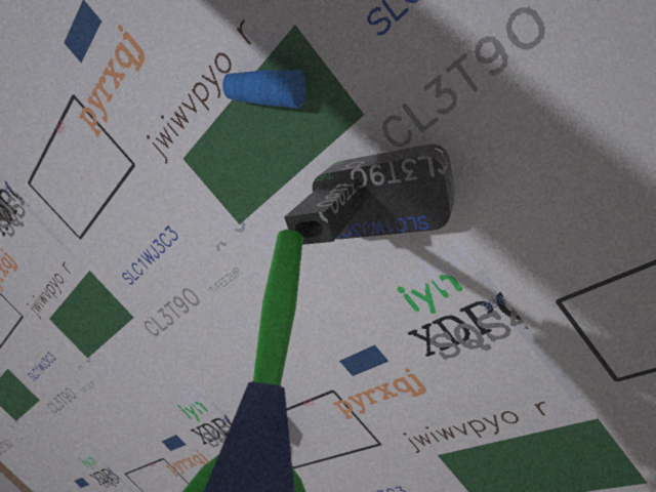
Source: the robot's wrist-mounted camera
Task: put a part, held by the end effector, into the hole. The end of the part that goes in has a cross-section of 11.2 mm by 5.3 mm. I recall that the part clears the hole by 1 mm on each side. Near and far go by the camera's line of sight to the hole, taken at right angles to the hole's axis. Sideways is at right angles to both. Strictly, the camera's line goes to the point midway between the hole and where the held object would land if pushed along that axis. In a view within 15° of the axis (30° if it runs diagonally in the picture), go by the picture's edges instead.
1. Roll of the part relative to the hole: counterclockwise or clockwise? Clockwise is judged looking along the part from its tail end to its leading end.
Clockwise

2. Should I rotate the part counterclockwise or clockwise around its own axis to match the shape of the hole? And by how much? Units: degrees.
28° counterclockwise

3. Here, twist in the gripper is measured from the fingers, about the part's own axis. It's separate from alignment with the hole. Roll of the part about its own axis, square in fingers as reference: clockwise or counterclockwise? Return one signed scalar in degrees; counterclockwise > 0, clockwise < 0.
0

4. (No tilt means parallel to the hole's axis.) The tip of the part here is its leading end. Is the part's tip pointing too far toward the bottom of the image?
No

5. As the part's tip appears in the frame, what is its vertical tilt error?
Tip tilted up

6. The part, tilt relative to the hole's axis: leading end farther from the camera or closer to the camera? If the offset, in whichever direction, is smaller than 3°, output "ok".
Farther

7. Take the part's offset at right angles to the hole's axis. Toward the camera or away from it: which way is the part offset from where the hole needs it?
Away

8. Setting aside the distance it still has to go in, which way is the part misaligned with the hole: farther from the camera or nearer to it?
Farther

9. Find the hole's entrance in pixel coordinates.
[308, 229]

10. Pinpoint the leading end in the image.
[290, 233]

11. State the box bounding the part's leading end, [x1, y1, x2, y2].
[283, 229, 298, 237]

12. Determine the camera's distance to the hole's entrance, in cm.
18.0 cm

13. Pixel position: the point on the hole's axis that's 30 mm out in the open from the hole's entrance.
[276, 261]

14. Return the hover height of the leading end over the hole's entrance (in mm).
2.8

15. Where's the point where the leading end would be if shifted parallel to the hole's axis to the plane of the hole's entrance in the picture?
[293, 230]
